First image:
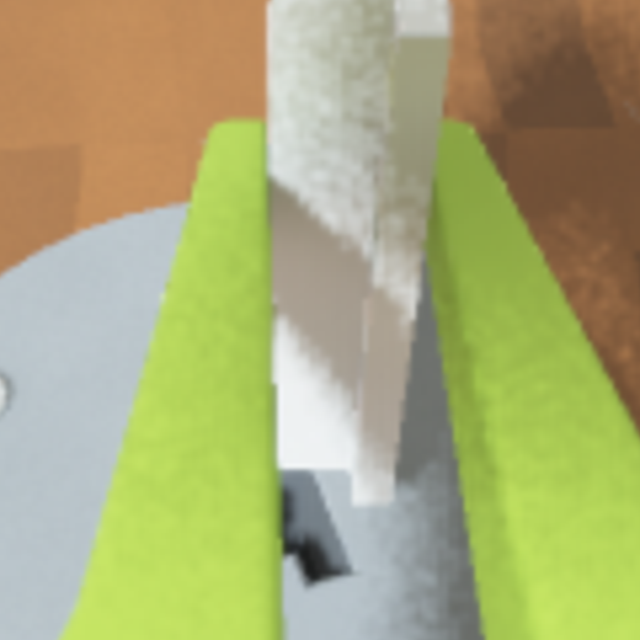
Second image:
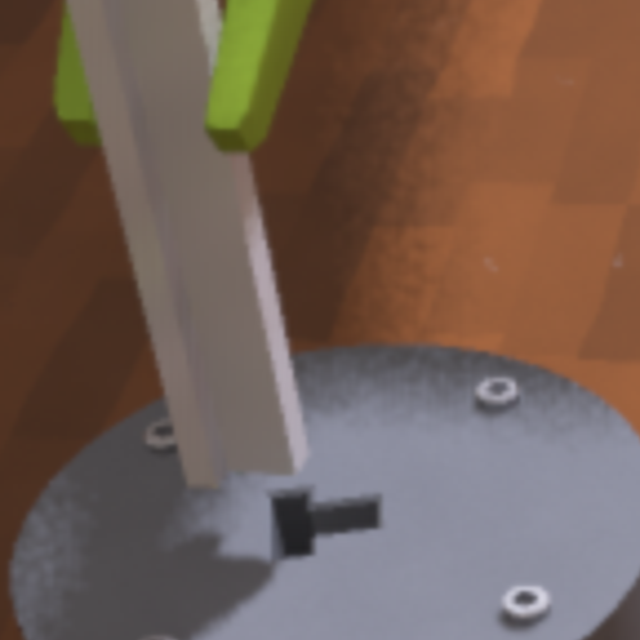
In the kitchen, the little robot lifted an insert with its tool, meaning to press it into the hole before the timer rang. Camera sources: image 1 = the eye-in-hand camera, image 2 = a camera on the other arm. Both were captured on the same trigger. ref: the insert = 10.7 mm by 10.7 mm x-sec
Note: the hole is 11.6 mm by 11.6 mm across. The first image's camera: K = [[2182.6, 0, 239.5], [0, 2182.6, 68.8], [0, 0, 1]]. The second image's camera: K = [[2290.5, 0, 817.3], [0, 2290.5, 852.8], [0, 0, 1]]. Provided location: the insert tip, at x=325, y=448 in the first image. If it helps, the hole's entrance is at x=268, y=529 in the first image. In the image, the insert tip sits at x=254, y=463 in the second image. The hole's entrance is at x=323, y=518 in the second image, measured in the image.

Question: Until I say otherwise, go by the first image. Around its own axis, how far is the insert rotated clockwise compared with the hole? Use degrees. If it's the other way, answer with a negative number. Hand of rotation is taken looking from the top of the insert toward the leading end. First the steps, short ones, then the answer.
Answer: Across its leading end, its midline runs from x=262, y=448 to x=387, y=448
Matched to the hole, that would run from x=266, y=467 to x=383, y=429
So it's rolled about 19° clockwise
Answer: 19
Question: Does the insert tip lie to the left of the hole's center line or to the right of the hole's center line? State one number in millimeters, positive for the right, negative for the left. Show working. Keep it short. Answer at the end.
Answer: Leading end at x=325, y=448, hole at x=268, y=529
Gap along the axis ≈ 9.1 mm
Pushed straight in, it lands at x=321, y=497
Its miss has a component of 51.3 px to the right
Scale that way ≈ 11.32 px/mm
Offset = 51.3 / 11.32 = 4.5 mm
Answer: 4.5
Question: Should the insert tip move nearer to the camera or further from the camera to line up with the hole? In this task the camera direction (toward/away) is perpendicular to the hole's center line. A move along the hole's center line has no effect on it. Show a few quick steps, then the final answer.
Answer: The first image: leading end at x=325, y=448, hole at x=268, y=529
The second image: leading end at x=254, y=463, hole at x=323, y=518
Let g be the gap along the axis, d the offset away from the first image's camera, and s the offset to the right in the first image
s ≈ 4.5 mm
In the first image it looks 7.0 mm out along the axis: 0.45 g + 0.89 d - 0.02 s = 7.0
In the second image it looks 7.0 mm out along the axis: 0.81 g - 0.5 d + 0.29 s = 7.0
Solving: g = 9.1 mm, d = 3.4 mm
Answer: Nearer
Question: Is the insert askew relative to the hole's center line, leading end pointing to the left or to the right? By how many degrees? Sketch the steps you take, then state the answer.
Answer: Leading end at x=325, y=448
50 mm back along its center line: x=348, y=117
If it were straight, that would be at x=352, y=90
The difference has a component of 2.6 px to the left
At about 14.87 px/mm, that's 2.6 / 14.87 = 0.2 mm
Its top leans asin(0.2 / 50) = 0° that way
Answer: 0 deg
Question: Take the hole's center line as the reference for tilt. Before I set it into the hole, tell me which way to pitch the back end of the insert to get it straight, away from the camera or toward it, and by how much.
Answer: Away from the camera by 3°
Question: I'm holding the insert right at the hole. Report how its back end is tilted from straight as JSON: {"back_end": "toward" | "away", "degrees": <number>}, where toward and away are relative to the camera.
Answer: {"back_end": "toward", "degrees": 3}
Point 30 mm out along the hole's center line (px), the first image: x=274, y=352
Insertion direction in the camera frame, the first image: [-0.01, 0.62, 0.78]
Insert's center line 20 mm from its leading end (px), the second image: x=216, y=292
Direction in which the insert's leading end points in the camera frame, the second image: [0.02, 0.73, 0.68]
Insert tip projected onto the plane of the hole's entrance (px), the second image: x=272, y=532
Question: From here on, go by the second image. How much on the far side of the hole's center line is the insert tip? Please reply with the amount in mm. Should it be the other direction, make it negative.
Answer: -0.7
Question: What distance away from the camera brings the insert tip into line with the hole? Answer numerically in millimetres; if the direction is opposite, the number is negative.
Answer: 0.7
